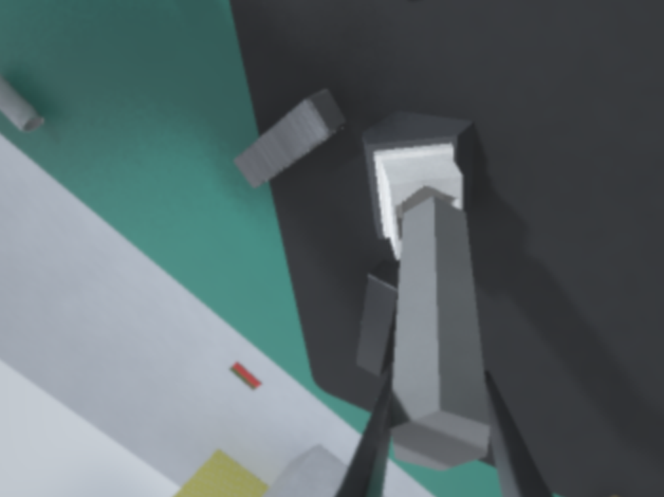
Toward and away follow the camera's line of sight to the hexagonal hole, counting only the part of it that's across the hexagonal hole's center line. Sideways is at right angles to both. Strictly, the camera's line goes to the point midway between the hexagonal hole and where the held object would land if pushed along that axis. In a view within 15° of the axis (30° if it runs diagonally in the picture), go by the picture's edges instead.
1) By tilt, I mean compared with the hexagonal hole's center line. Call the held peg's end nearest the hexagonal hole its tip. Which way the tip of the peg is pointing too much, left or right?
It points too much to the right.
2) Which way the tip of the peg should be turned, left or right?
It should be turned to the left.
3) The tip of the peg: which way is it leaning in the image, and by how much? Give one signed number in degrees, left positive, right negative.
-11°
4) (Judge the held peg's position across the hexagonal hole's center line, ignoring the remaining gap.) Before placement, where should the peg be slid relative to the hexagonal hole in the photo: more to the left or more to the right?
It should be slid more to the left.
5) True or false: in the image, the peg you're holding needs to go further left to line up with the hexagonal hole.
True
